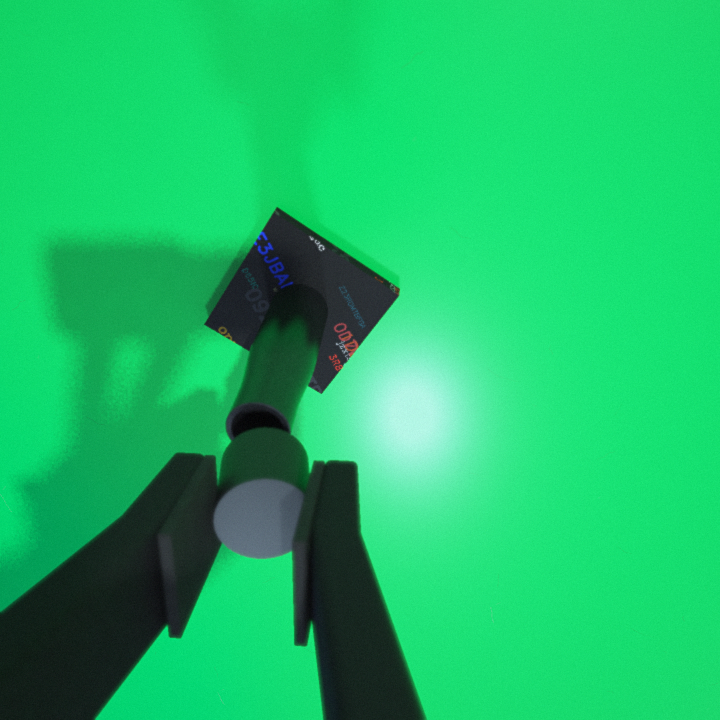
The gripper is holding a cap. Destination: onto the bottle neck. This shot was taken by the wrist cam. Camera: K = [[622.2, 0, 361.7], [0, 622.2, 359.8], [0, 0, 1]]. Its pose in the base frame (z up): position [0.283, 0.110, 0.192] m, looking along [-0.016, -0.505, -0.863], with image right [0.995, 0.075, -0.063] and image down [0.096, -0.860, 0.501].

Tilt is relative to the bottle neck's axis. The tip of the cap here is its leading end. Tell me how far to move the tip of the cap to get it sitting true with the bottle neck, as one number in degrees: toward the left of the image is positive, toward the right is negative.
-9°
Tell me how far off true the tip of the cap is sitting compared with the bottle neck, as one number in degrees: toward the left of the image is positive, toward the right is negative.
9°
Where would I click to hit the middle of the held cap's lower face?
(265, 464)
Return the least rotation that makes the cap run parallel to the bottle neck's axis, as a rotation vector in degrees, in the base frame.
[6, -11, 0]
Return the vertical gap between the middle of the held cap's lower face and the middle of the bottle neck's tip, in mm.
9.5 mm
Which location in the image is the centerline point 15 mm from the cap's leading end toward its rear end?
(264, 505)
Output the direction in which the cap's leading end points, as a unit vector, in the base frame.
[-0.18, -0.11, -0.98]
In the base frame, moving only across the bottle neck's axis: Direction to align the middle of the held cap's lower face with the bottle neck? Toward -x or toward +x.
-x
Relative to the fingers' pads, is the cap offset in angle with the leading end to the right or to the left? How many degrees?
Left, 11°
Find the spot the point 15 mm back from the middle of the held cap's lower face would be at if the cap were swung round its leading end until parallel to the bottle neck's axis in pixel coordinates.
(251, 510)
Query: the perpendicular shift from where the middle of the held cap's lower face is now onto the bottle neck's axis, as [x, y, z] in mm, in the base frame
[-3.7, 2.2, 0.0]
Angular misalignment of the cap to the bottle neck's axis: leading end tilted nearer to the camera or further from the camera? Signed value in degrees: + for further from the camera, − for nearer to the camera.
9
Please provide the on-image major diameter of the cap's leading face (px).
87 px
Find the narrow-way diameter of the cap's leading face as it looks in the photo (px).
72 px
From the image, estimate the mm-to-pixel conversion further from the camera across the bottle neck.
3.3
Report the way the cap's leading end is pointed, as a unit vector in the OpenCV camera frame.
[-0.13, -0.41, 0.90]
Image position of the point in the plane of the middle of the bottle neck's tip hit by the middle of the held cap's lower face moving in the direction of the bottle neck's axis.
(273, 439)
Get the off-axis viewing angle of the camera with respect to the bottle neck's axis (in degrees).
39°
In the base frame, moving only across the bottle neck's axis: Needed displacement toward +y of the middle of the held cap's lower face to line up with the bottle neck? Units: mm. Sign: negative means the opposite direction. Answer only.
2.2
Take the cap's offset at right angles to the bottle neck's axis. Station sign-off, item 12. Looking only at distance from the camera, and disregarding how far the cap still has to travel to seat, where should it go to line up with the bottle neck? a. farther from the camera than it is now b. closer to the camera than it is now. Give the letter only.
b
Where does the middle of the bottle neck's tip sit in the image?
(257, 430)
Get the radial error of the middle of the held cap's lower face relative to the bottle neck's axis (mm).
4.3 mm
